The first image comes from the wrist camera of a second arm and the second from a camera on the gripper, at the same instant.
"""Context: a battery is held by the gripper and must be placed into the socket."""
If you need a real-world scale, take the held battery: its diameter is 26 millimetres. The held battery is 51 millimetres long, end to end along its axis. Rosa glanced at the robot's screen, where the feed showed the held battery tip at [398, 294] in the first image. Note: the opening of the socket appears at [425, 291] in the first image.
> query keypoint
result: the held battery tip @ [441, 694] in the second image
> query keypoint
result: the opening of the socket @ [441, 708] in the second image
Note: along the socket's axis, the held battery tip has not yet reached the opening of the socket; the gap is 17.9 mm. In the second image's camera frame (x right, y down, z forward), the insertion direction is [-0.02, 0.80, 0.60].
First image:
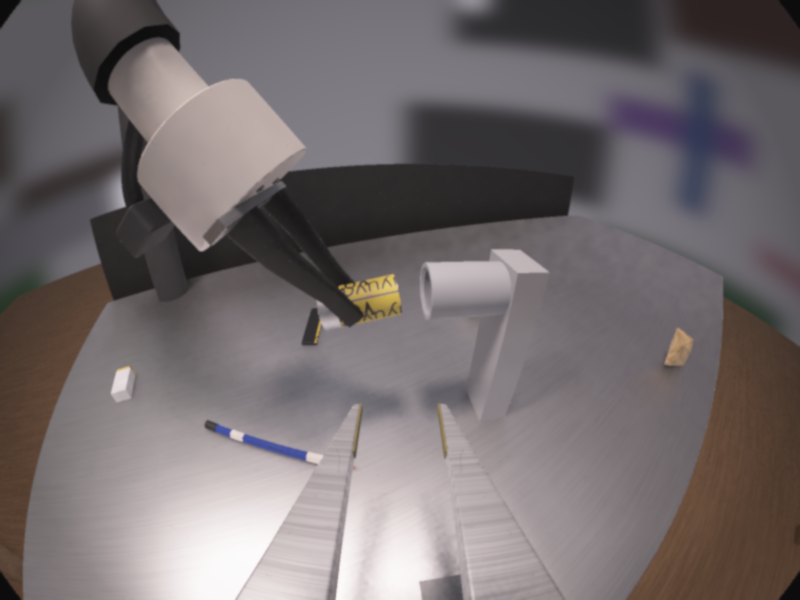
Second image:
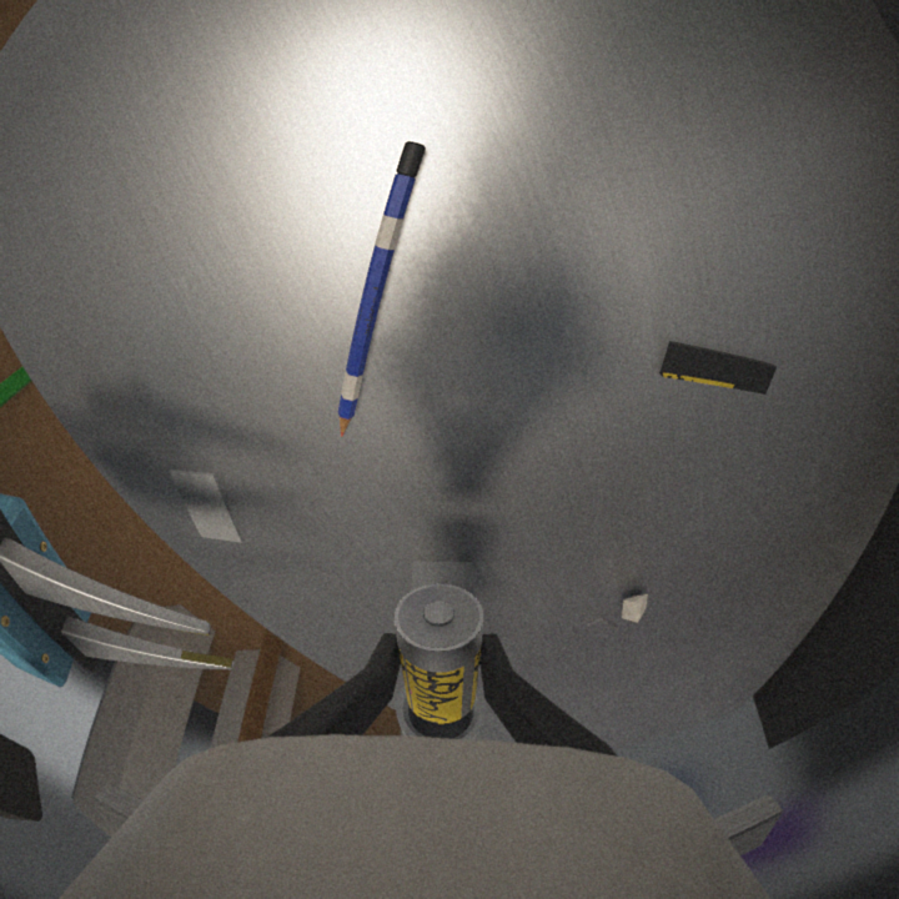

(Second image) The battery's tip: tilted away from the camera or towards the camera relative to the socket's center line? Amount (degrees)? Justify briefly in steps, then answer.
Tip at [441, 694]
50 mm back along its center line: [438, 614]
If it were straight, that would be at [441, 640]
The difference has a component of 26.6 px away from the camera
At about 3.06 px/mm, that's 26.6 / 3.06 = 8.7 mm
Its tail end leans asin(8.7 / 50) = 10° that way, so its tip points towards the camera
Answer: towards, 10 deg
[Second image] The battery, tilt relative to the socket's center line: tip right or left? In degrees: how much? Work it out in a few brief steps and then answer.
Tip at [441, 694]
50 mm back along its center line: [438, 614]
If it were straight, that would be at [441, 640]
The difference has a component of 3.4 px left
At about 3.56 px/mm, that's 3.4 / 3.56 = 1.0 mm
Its tail end leans asin(1.0 / 50) = 1° that way, so its tip points right
Answer: right, 1 deg
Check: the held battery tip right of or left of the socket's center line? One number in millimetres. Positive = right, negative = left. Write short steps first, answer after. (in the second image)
Tip at [441, 694], socket at [441, 708]
Gap along the axis ≈ 17.9 mm
Pushed straight in, it lands at [441, 706]
Its miss has a component of 0.2 px right
Scale that way ≈ 2.42 px/mm
Offset = 0.2 / 2.42 = 0.1 mm
Answer: 0.1
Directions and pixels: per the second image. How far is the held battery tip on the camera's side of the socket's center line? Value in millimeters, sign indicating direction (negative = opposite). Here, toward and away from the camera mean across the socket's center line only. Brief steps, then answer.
The second image: tip at [441, 694], socket at [441, 708]
The first image: tip at [398, 294], socket at [425, 291]
Let g be the gap along the axis, d the offset away from the second image's camera, and s the offset to the right in the second image
s ≈ 0.1 mm
In the second image it looks 5.8 mm out along the axis: 0.27 g + 0.96 d = 5.8
In the first image it looks 17.6 mm out along the axis: 0.98 g + 0.1 d + 0.19 s = 17.6
Solving: g = 17.8 mm, d = 1.0 mm
Answer: -1.0
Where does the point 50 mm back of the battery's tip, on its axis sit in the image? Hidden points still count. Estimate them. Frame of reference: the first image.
[321, 310]
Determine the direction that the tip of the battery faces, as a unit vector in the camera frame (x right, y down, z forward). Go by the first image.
[0.98, -0.21, 0.06]
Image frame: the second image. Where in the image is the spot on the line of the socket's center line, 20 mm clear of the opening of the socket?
[441, 694]
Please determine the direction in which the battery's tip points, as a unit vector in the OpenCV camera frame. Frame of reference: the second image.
[0.00, 0.89, 0.46]
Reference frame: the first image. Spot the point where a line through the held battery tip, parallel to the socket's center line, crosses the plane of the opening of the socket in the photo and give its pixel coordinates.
[425, 292]
